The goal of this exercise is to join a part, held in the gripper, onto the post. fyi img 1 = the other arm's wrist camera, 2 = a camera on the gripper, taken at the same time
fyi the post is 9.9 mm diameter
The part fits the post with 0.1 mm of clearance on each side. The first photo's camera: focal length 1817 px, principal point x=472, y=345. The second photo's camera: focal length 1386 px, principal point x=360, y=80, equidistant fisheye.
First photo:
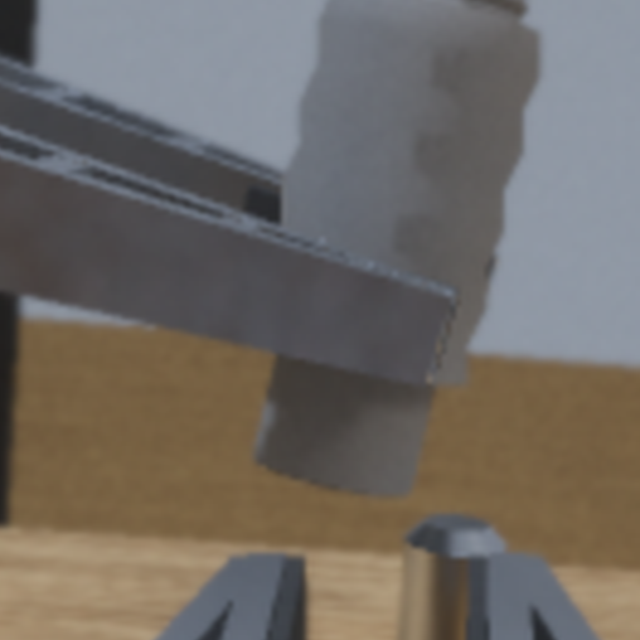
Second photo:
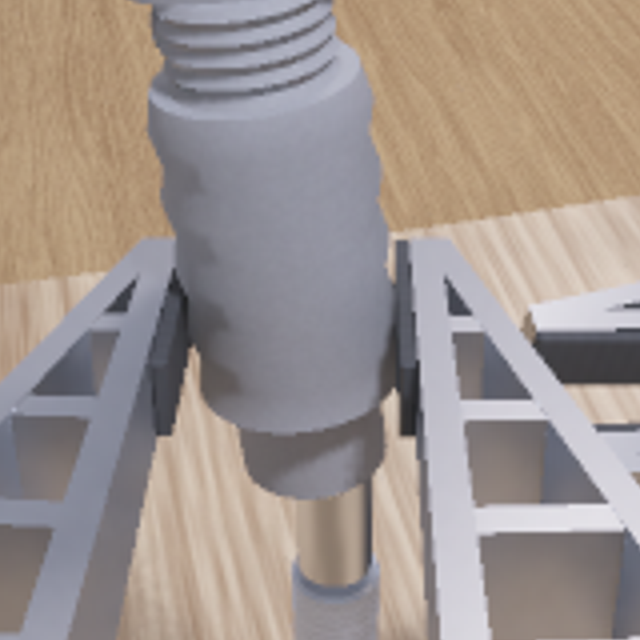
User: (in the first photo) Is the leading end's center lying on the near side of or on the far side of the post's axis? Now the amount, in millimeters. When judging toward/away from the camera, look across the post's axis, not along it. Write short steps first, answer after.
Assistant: The first photo: leading end at x=332, y=476, post at x=457, y=522
The second photo: leading end at x=315, y=454, post at x=332, y=392
Let g be the gap along the axis, d the offset away from the first photo's camera, and s the offset to the right in the first photo
s ≈ -12.4 mm
In the first photo it looks 3.2 mm out along the axis: 0.96 g + 0.27 d + 0.01 s = 3.2
In the second photo it looks -1.9 mm across the axis (right is positive): -0.99 d - 0.13 s = -1.9
Solving: g = 2.5 mm, d = 3.5 mm
Final answer: Far side, 3.5 mm
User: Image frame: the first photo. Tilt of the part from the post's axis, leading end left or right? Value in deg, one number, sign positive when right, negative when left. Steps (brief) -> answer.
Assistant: Leading end at x=332, y=476
30 mm back along its center line: x=401, y=171
If it were straight, that would be at x=359, y=165
The difference has a component of 41.7 px right
At about 10.61 px/mm, that's 41.7 / 10.61 = 3.9 mm
Its rear end leans asin(3.9 / 30) = 7° that way, so its leading end points left
Final answer: -7
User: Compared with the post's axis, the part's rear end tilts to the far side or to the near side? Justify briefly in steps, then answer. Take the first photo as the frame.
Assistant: If it were straight, the part would be seen about 76° from end-on
It's seen about 81° from end-on
Its rear end leans 81 - 76 = 5° to the far side, so its leading end points to the near side
Final answer: Far side
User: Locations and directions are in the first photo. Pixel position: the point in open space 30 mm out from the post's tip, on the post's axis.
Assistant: x=489, y=209
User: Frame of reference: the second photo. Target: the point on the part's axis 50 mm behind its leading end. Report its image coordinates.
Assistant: x=247, y=29
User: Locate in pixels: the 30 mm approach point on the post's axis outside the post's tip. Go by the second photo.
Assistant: x=328, y=182
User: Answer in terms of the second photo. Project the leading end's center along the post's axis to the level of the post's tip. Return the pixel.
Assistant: x=316, y=470
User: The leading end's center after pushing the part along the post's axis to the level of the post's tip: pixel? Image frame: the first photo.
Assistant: x=329, y=501
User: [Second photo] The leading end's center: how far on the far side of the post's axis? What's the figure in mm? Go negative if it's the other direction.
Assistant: -12.7
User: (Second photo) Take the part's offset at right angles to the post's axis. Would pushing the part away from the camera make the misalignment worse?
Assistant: No
